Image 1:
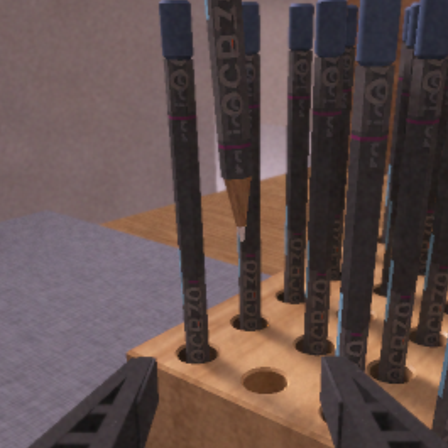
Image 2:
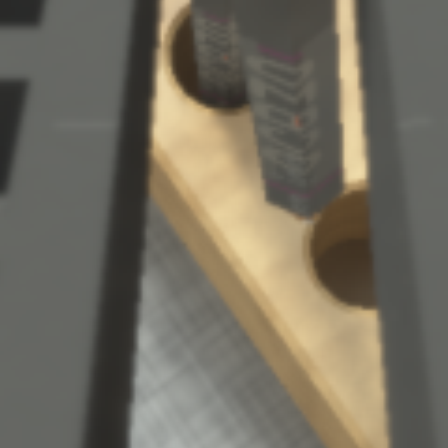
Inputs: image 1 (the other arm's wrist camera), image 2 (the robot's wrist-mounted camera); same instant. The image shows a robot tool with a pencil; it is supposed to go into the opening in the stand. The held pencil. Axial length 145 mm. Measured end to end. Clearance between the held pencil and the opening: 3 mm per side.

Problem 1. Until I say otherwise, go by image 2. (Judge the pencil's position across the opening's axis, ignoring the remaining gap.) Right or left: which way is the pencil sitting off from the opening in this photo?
left
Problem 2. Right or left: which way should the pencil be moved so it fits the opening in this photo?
right
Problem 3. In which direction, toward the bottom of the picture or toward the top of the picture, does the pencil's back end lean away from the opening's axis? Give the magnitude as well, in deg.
up, 3.3°
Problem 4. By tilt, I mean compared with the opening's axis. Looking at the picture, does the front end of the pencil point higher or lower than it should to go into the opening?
lower
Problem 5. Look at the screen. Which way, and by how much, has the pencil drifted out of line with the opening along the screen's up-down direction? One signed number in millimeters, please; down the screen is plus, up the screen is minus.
+7 mm
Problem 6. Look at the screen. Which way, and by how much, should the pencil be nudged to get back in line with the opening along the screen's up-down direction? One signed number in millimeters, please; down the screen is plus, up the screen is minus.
-7 mm
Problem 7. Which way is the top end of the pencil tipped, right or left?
It's tipped left.
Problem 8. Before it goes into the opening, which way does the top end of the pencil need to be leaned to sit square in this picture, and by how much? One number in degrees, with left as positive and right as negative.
-2.6°
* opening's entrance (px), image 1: [265, 380]
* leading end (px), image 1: [242, 241]
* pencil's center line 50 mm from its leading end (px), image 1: [226, 37]
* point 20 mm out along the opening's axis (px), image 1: [265, 327]
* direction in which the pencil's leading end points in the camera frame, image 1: [0.07, 0.89, 0.45]
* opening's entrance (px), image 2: [368, 247]
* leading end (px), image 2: [307, 220]
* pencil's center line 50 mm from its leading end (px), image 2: [290, 64]
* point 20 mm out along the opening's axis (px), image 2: [376, 215]
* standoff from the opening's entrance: 51 mm
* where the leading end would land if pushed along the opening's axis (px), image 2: [300, 301]
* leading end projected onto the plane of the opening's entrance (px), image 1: [245, 394]
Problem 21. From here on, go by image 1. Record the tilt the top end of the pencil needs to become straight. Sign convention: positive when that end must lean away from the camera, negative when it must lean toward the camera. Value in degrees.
-2.5°
